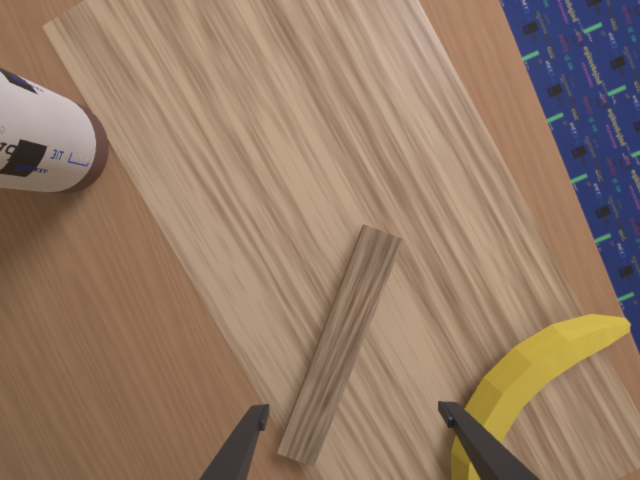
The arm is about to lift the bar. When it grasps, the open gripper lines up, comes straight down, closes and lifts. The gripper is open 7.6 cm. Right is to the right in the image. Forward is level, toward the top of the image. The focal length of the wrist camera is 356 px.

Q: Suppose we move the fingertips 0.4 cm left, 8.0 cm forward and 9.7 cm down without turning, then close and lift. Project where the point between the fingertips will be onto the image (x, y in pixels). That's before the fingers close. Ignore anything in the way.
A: (337, 226)

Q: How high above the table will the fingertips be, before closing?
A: 1.1 cm

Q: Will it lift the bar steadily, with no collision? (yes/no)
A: no

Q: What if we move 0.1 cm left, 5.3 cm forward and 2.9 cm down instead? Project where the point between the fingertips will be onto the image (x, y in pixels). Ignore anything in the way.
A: (347, 279)

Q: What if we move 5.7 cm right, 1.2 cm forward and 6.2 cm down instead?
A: (437, 336)

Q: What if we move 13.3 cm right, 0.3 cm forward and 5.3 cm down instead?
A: (570, 356)

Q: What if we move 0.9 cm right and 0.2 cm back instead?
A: (373, 411)
